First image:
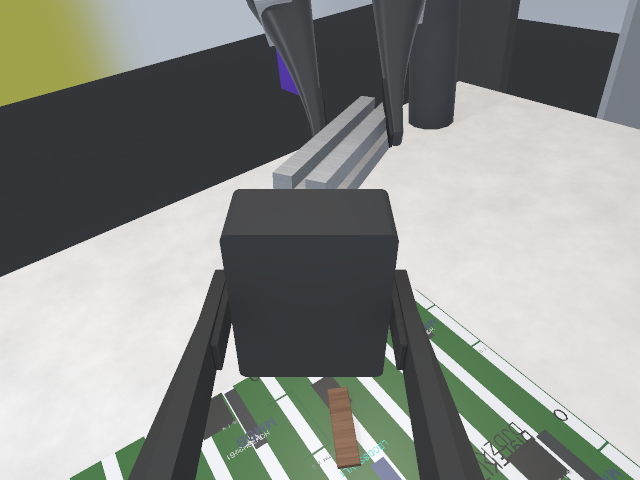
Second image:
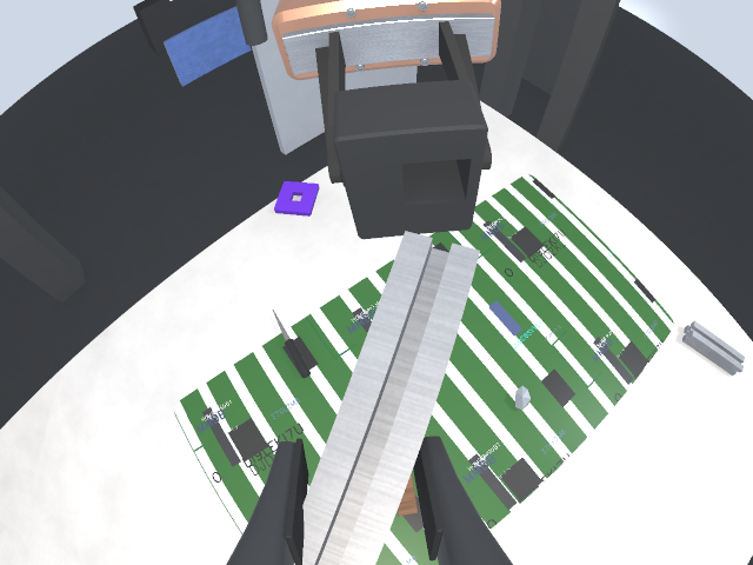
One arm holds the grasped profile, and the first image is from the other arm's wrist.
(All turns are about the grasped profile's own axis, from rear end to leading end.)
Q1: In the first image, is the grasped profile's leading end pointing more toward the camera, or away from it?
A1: Toward
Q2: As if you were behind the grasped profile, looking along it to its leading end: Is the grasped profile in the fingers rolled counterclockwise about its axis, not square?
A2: Yes
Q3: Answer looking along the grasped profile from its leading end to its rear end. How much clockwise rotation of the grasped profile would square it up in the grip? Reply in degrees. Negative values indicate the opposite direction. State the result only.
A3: -9.5
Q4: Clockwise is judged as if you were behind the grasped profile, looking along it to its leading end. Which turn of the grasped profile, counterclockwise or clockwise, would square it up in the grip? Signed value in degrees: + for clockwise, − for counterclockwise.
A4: +9.5
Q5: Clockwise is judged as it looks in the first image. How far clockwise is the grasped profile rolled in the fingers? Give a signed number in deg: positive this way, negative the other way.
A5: +9.5
